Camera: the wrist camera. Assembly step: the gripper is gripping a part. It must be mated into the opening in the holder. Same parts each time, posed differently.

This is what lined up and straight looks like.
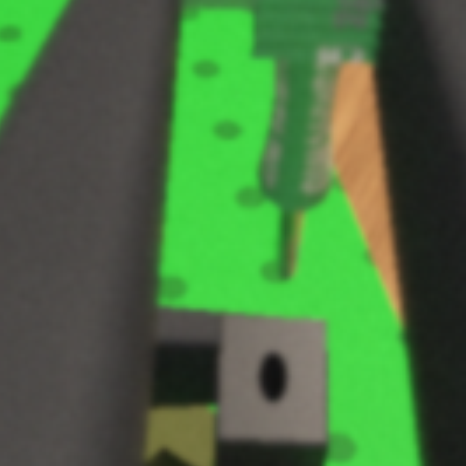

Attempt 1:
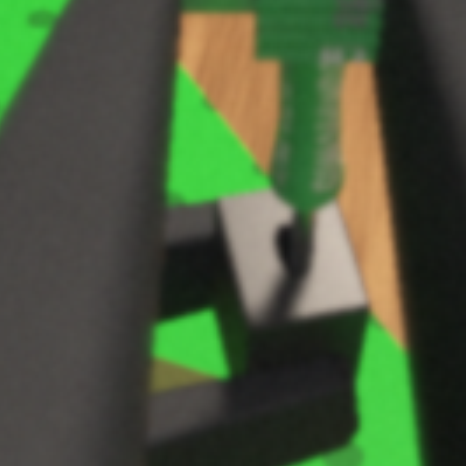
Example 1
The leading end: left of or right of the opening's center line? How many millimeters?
Right, 1 mm
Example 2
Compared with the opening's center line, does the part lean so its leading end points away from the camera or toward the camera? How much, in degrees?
Away, 1°
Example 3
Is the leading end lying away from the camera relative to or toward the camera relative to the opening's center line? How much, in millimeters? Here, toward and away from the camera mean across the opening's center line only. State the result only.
Toward, 1 mm
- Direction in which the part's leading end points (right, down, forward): [0.02, 0.66, 0.75]

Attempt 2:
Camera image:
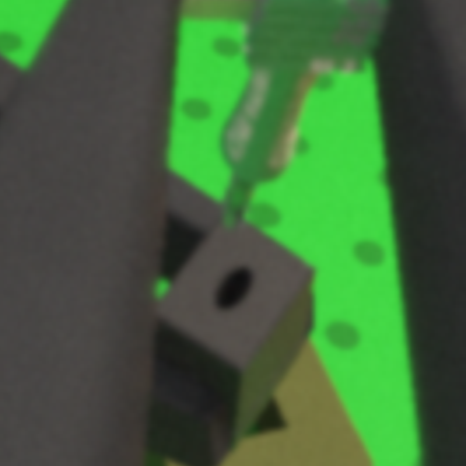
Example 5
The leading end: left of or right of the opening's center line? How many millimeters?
Left, 1 mm
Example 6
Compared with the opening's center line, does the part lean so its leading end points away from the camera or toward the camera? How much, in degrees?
Away, 6°
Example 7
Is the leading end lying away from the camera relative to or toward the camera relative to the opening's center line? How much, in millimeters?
Toward, 1 mm
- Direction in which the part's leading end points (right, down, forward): [-0.13, 0.55, 0.83]

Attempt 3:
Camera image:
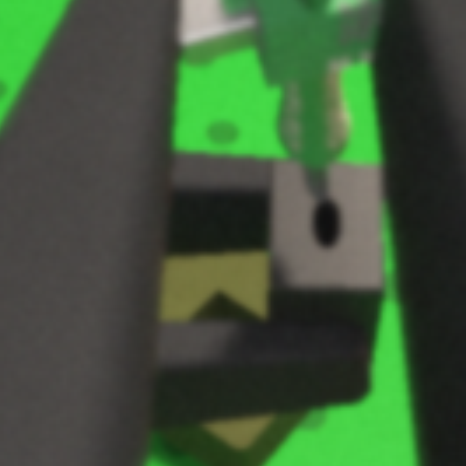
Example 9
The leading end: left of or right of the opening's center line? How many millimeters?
Left, 2 mm
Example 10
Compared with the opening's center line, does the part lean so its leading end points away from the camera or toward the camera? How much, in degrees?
Away, 8°
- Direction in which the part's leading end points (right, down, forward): [0.08, 0.48, 0.87]

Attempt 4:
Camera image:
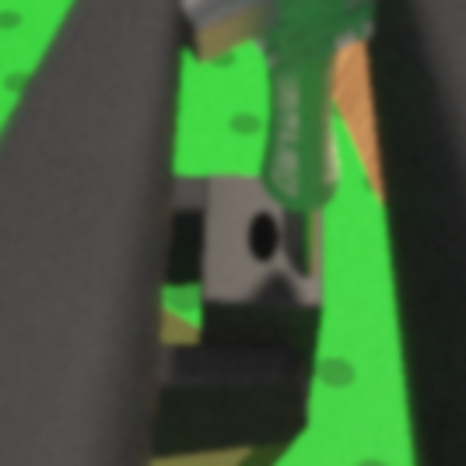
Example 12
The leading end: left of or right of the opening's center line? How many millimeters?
Right, 4 mm
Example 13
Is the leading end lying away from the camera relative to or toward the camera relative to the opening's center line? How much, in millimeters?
Toward, 4 mm
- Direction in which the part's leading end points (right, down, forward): [0.04, 0.67, 0.74]

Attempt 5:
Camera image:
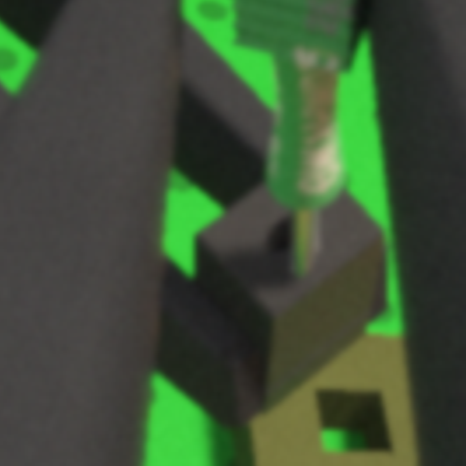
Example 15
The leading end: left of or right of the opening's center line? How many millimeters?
Right, 2 mm
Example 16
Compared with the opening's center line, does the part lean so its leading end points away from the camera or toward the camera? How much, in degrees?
Away, 1°
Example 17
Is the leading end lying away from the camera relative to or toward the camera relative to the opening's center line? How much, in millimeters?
Toward, 4 mm
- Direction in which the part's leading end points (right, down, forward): [0.04, 0.66, 0.75]

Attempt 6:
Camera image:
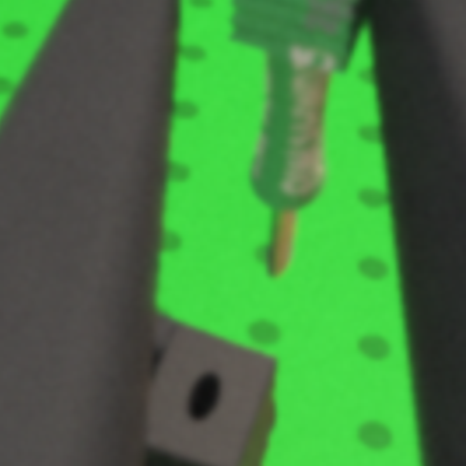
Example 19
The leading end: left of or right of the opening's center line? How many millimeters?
Right, 7 mm
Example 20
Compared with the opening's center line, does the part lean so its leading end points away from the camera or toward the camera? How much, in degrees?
Away, 2°
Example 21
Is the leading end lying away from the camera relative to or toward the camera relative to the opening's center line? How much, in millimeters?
Away, 2 mm
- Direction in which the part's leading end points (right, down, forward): [-0.02, 0.67, 0.74]

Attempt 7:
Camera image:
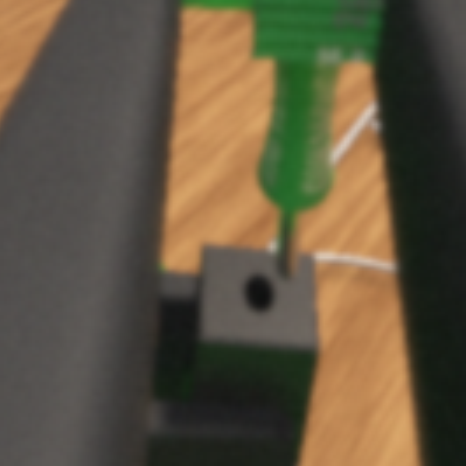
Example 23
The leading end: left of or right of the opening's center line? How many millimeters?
Right, 2 mm
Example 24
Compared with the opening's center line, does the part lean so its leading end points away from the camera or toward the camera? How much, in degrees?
Away, 21°
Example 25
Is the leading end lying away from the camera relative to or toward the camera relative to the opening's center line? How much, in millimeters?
Toward, 6 mm
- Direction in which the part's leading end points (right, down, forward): [-0.02, 0.67, 0.74]
